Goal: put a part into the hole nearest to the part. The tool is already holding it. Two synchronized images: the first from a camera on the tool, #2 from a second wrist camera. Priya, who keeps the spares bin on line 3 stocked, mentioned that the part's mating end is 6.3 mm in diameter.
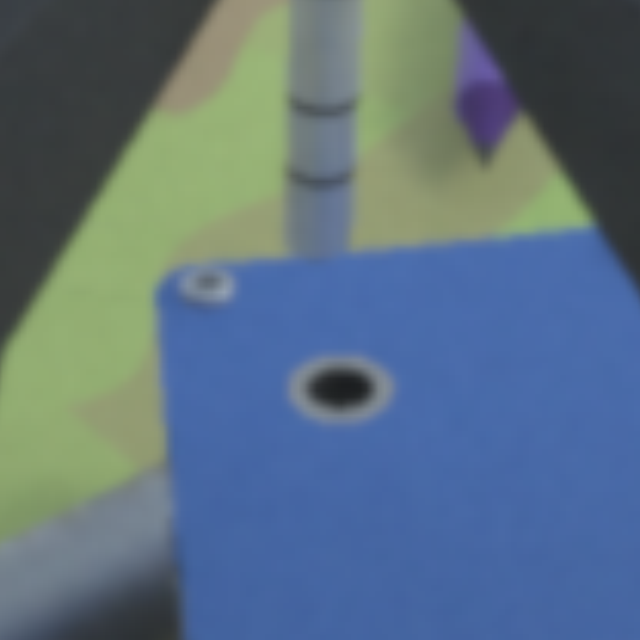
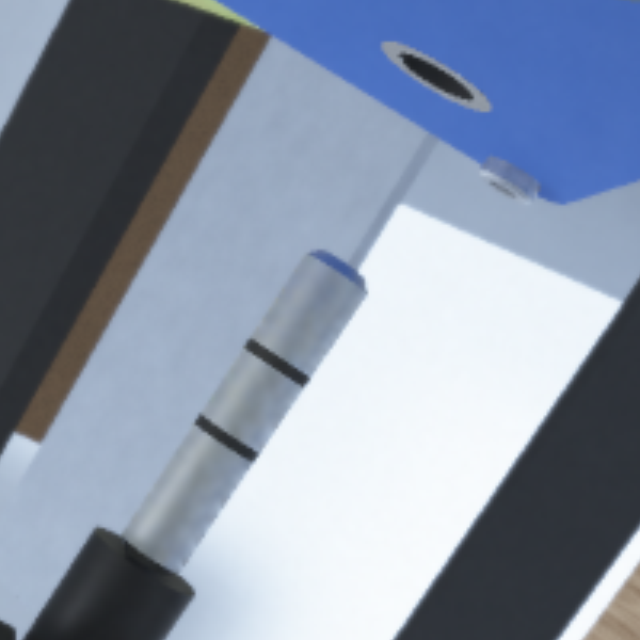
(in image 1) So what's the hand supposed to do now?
Swing the part's tail end 2 degrees left, pivoting on its tip. Move the part 0.21 cm right and 0.30 cm towards the camera. Then guide it straight in.
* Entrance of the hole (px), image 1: (340, 388)
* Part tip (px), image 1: (317, 247)
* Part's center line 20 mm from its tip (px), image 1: (323, 64)
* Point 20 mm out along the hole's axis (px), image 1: (339, 222)
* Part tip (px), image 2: (343, 264)
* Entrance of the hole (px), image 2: (436, 76)
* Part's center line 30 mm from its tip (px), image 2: (145, 561)
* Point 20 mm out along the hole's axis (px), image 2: (295, 307)
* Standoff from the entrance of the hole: 1.50 cm
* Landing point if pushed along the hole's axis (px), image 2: (447, 93)
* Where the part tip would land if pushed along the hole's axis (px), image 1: (318, 368)
